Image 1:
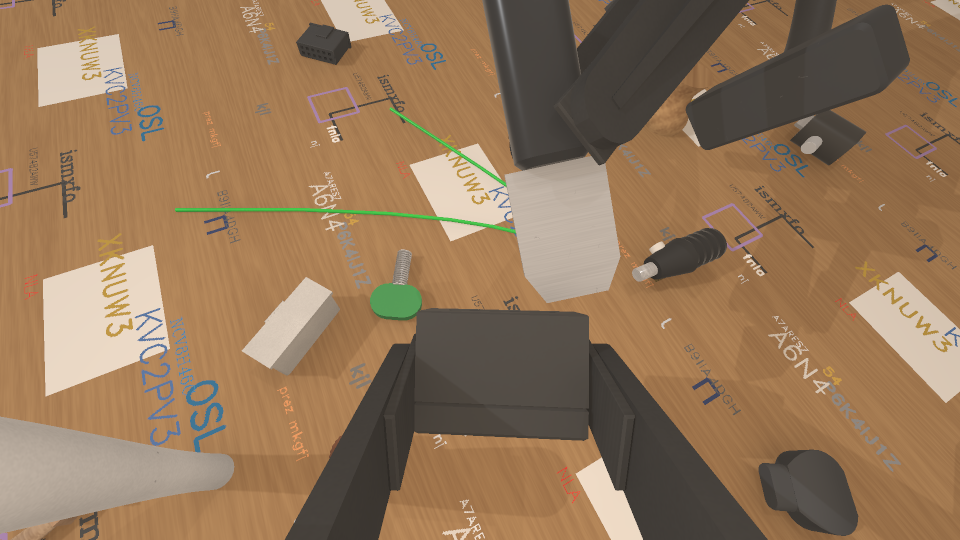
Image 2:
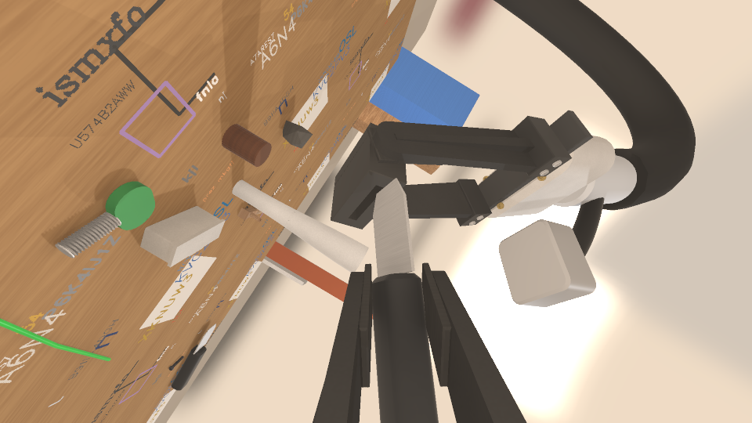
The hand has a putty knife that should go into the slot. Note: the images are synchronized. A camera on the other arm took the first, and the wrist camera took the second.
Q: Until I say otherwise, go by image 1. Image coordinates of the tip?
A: (577, 296)
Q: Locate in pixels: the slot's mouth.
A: (501, 311)
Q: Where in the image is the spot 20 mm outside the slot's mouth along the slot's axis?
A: (503, 234)
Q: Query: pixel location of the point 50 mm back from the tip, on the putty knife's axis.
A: (541, 97)
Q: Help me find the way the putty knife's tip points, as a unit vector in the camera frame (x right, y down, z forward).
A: [0.21, 0.97, 0.14]
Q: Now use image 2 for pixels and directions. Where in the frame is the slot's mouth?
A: (365, 204)
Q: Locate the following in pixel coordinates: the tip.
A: (386, 186)
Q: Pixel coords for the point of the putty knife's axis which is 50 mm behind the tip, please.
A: (399, 323)
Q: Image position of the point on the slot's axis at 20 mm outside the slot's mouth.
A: (363, 244)
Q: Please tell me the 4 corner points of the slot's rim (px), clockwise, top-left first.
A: (376, 185), (385, 188), (356, 220), (348, 218)
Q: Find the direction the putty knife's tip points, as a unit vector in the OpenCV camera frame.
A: [-0.08, -0.95, 0.31]
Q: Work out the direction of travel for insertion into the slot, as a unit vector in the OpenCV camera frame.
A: [0.01, -0.82, 0.57]
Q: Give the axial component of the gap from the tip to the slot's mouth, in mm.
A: 4.2 mm
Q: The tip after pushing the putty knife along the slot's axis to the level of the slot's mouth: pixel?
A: (385, 178)
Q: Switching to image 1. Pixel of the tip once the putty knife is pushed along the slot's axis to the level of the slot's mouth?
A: (577, 312)
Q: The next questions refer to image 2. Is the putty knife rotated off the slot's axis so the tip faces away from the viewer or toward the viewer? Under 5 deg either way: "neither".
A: toward
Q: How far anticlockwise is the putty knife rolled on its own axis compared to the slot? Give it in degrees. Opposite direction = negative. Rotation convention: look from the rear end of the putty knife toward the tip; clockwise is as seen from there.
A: +3
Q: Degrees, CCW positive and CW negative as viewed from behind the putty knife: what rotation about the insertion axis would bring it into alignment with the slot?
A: -3°
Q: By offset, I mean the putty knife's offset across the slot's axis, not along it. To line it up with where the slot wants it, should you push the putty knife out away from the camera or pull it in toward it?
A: Push out
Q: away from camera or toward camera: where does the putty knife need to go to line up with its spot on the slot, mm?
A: away from camera, 17.5 mm
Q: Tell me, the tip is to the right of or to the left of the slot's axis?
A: right
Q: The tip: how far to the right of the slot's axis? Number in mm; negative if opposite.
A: +8.5
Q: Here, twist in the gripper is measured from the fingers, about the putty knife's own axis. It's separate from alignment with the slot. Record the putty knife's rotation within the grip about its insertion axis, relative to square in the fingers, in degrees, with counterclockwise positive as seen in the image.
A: -27°
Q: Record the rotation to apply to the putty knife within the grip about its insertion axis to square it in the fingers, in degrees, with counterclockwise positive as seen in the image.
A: +27°
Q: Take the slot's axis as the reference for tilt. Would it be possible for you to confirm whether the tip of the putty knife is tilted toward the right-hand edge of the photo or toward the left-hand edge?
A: It is tilted toward the left-hand edge.
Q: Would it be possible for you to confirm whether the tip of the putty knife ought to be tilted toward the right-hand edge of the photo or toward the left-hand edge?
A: It ought to be tilted toward the right-hand edge.
